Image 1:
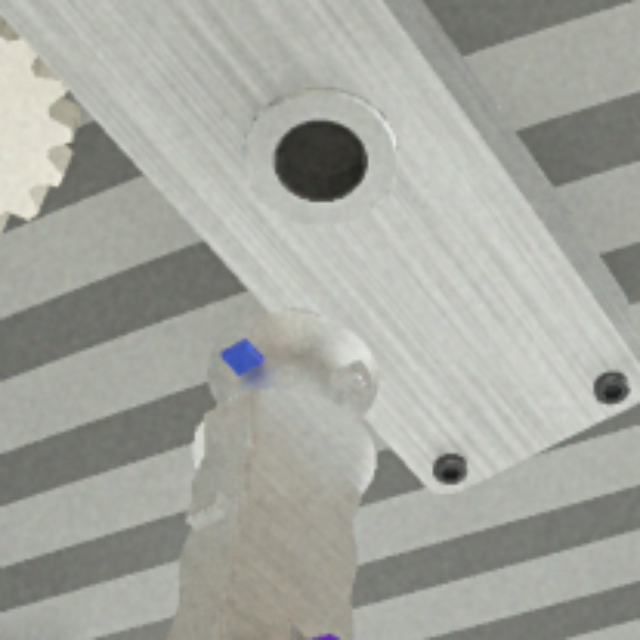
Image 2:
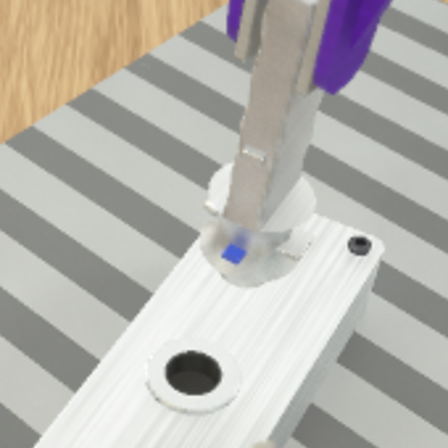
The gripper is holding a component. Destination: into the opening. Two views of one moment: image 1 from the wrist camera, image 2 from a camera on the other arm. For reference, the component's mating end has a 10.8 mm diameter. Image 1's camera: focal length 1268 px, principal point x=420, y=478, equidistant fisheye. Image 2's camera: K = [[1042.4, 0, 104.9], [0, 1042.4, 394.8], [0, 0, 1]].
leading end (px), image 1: x=296, y=343
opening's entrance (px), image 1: x=320, y=161
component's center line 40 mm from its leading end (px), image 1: x=267, y=615
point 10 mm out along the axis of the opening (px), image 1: x=317, y=199
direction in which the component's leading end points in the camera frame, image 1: [0.00, -0.71, 0.70]
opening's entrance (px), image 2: x=193, y=372
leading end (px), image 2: x=244, y=269
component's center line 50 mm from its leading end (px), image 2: x=299, y=44
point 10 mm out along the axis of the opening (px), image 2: x=197, y=342
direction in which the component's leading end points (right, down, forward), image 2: [-0.07, 0.61, 0.79]
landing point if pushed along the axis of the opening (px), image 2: x=228, y=368
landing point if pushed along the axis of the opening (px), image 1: x=308, y=210
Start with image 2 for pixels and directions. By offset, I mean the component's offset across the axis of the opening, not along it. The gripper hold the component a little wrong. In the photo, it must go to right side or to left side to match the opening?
Left side
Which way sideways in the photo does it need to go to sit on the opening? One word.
left
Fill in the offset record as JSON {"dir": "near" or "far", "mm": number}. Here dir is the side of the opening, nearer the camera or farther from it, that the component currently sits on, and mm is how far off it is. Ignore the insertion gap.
{"dir": "far", "mm": 2.7}
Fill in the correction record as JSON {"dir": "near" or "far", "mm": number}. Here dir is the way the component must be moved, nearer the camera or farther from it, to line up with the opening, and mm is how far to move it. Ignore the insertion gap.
{"dir": "near", "mm": 2.7}
